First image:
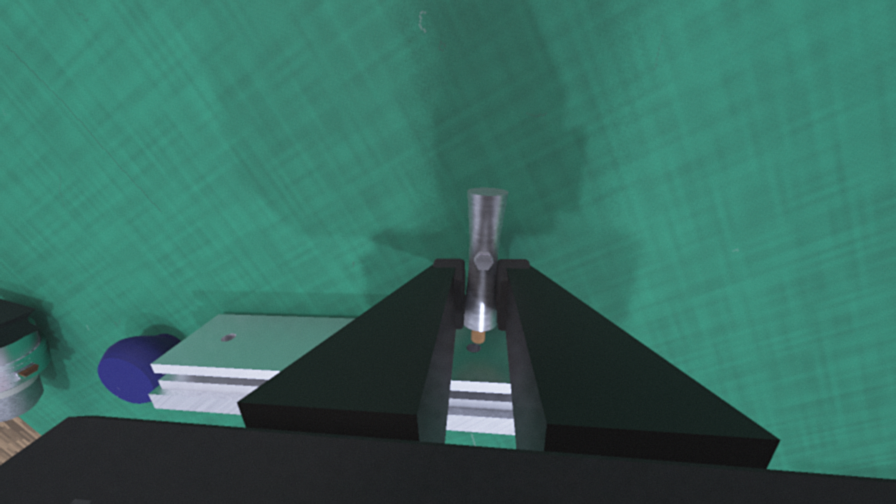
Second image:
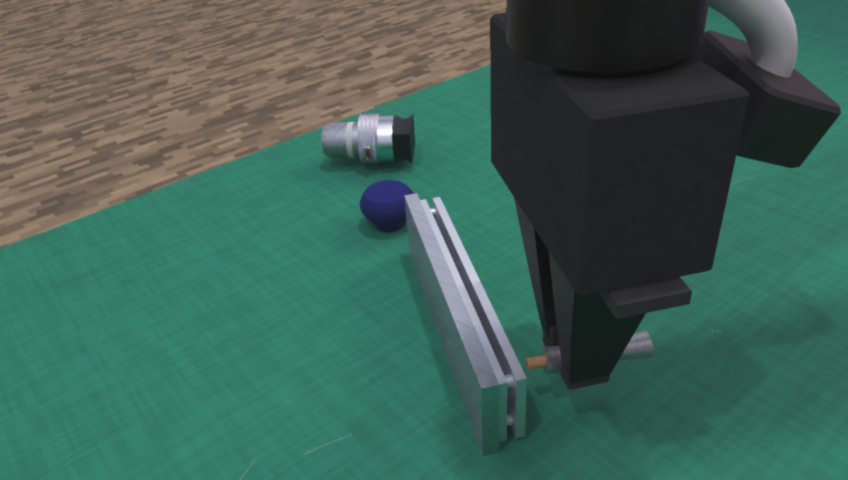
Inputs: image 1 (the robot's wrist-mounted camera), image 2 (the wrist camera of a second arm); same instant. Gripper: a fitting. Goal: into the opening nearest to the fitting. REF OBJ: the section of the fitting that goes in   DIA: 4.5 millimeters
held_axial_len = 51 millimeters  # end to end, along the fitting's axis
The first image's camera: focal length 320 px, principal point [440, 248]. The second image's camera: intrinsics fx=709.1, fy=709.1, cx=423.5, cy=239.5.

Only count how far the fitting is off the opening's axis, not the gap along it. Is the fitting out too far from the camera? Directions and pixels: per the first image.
No

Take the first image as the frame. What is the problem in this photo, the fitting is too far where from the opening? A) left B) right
B

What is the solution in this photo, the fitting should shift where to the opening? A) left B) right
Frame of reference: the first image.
A

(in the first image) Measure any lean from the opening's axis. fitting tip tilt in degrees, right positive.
-3
